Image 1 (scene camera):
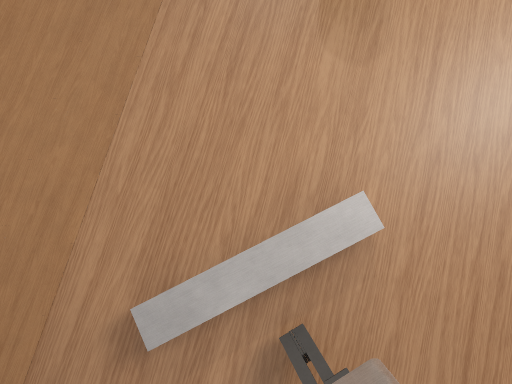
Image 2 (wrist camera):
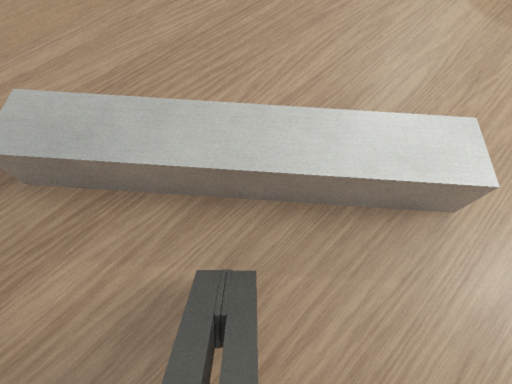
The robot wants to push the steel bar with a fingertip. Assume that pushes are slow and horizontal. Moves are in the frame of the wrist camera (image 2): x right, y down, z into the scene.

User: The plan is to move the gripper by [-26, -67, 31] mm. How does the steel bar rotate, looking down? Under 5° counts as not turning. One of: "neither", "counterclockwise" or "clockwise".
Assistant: clockwise

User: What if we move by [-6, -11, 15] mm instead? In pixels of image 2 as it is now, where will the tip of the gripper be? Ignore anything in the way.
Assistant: [218, 252]

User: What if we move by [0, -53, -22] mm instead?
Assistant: [220, 153]

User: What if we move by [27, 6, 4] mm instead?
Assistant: [289, 295]

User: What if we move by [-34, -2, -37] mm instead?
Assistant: [99, 319]
